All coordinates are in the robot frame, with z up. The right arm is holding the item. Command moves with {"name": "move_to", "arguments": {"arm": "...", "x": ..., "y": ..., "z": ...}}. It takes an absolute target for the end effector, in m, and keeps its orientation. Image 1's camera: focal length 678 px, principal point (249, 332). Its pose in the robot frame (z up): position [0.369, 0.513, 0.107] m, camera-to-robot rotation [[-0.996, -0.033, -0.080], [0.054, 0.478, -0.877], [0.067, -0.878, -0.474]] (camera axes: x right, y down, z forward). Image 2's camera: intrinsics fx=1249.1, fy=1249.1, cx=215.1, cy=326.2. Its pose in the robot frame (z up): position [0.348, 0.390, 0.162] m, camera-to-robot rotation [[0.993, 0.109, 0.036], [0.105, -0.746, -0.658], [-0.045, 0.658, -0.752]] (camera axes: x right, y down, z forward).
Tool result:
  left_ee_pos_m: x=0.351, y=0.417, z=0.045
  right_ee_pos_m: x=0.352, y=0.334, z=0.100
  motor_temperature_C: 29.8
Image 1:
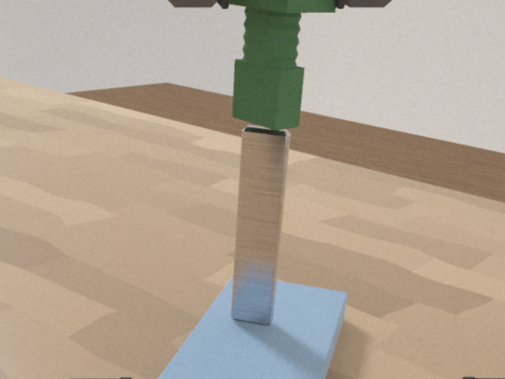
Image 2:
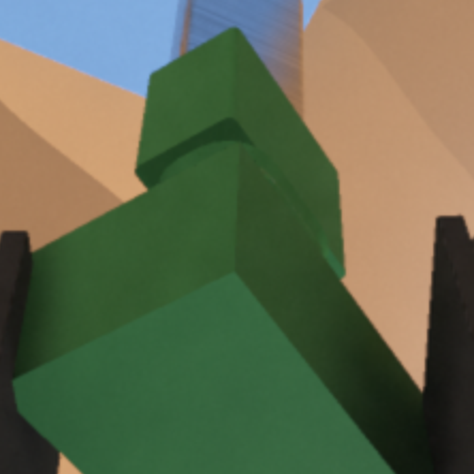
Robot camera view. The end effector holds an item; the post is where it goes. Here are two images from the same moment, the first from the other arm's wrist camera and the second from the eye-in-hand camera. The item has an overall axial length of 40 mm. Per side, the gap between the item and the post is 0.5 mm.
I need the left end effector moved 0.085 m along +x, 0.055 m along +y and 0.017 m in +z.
{"name": "move_to", "arguments": {"arm": "left", "x": 0.436, "y": 0.472, "z": 0.062}}

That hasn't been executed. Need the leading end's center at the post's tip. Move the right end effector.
{"name": "move_to", "arguments": {"arm": "right", "x": 0.351, "y": 0.331, "z": 0.098}}
